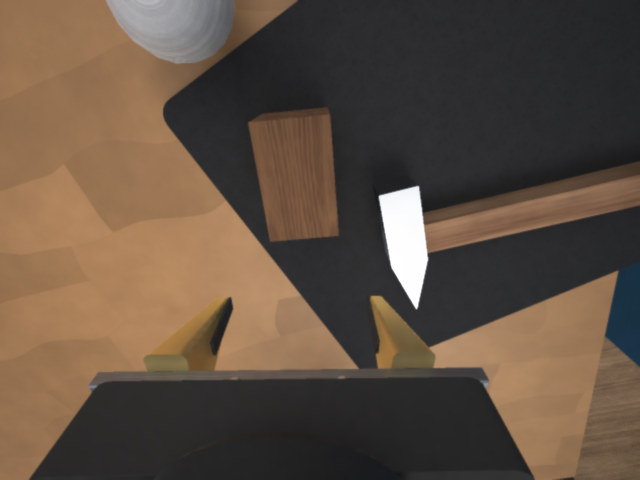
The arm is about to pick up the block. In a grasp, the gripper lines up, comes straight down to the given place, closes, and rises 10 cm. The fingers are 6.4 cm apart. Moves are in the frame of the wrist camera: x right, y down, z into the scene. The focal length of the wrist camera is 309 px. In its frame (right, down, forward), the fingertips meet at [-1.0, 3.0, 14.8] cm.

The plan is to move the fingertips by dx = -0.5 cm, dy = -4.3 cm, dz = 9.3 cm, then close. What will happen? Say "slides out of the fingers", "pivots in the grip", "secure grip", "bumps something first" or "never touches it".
secure grip

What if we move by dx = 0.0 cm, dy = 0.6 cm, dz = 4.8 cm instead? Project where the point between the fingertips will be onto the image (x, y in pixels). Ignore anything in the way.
[304, 295]

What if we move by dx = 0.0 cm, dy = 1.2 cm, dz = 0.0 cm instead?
[299, 327]

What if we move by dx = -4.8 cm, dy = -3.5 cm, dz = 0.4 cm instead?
[202, 230]

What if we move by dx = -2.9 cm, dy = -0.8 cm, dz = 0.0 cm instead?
[237, 285]

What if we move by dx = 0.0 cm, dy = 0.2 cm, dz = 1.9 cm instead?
[301, 299]

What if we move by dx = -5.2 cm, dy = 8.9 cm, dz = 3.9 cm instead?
[217, 436]

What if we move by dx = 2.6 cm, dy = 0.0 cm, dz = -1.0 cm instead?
[354, 306]

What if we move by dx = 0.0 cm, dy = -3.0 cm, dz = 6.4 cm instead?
[305, 239]
